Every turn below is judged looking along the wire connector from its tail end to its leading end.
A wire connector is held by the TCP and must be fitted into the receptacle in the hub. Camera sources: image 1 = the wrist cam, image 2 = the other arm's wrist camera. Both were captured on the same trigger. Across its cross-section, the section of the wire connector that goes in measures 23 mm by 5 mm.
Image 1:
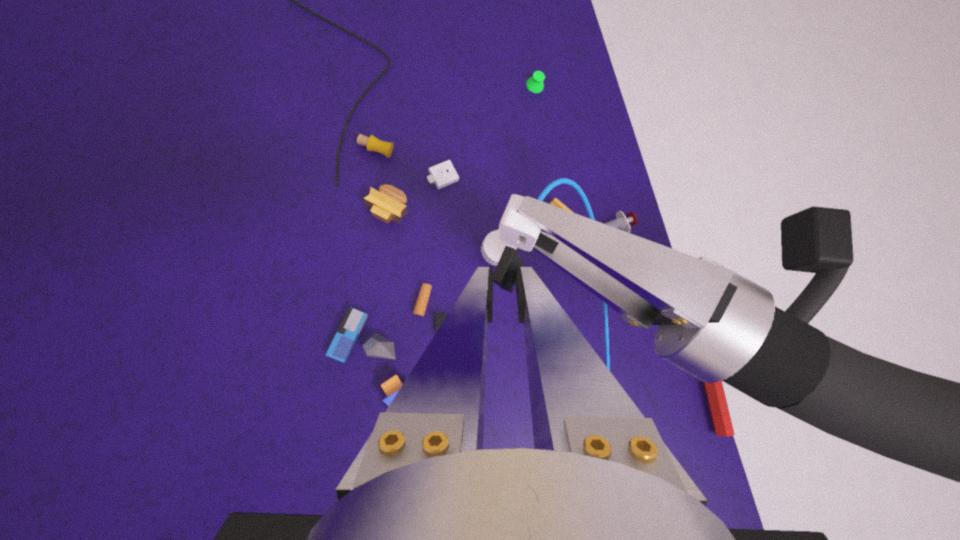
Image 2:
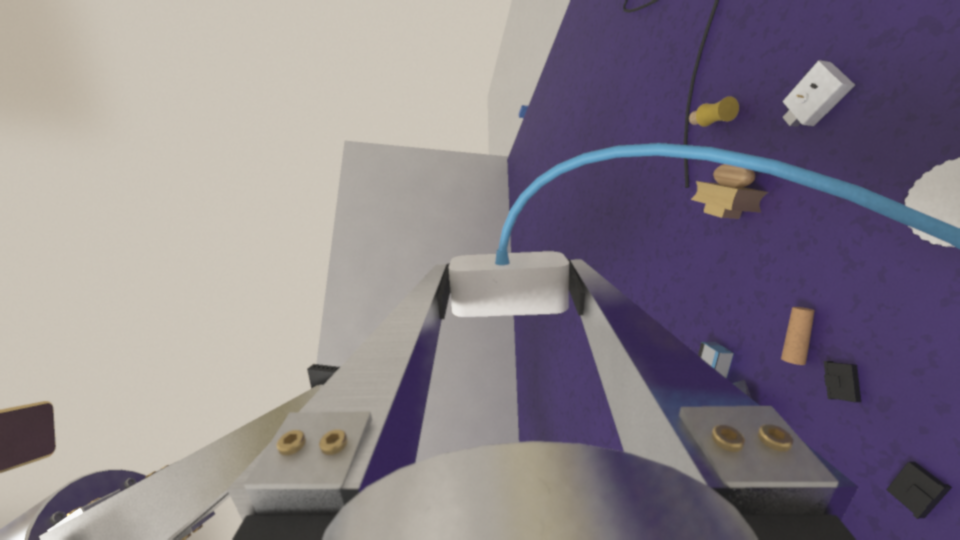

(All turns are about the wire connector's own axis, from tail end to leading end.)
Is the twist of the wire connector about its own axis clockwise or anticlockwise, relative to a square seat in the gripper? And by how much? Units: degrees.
14° anticlockwise
